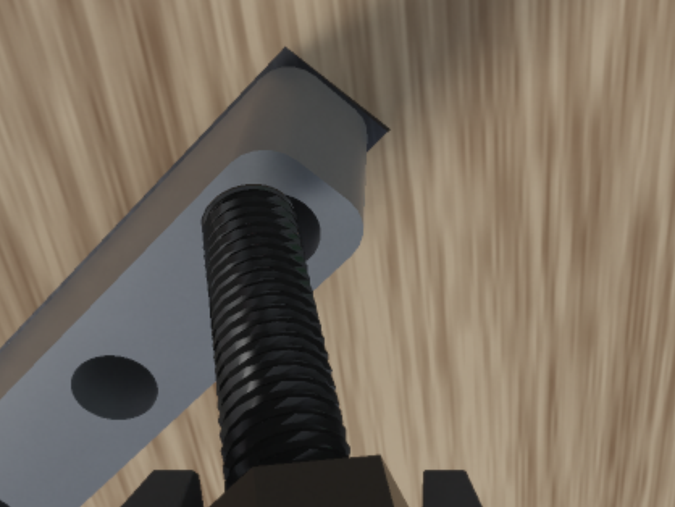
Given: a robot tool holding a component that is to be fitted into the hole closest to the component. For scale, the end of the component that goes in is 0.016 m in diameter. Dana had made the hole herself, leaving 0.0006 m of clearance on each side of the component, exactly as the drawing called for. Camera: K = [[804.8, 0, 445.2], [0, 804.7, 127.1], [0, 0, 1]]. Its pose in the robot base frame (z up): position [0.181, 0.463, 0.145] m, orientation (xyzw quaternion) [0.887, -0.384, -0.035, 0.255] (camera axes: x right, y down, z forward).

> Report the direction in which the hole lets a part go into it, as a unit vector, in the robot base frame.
[0.00, -0.09, -1.00]

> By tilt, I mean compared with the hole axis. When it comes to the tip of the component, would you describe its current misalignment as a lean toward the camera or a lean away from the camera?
Toward

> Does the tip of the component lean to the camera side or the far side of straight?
It leans to the camera side, by 6°.

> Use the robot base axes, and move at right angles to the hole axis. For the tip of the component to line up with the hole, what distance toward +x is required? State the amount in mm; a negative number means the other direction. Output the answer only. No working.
-4.9

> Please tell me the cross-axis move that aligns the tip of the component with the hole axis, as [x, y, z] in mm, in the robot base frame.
[-4.9, -8.3, 0.7]

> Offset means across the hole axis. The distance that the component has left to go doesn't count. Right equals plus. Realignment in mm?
5.1 mm

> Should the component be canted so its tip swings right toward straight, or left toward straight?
Right

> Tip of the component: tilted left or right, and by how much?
Left by 15°

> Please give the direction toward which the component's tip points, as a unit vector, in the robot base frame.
[-0.03, 0.20, -0.98]

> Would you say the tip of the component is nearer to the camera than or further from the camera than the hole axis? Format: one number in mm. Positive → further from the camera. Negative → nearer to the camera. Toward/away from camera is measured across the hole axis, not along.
-8.2

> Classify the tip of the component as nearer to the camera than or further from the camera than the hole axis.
nearer

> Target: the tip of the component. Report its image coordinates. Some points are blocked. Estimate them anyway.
[248, 217]

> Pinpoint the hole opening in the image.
[274, 232]

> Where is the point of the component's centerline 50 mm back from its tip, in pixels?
[290, 478]

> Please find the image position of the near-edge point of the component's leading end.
[257, 184]

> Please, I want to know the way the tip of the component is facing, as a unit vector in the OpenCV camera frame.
[-0.29, -0.56, 0.77]

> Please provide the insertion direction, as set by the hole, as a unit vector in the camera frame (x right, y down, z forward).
[-0.07, -0.43, 0.90]

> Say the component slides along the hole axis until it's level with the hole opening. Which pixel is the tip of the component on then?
[256, 190]
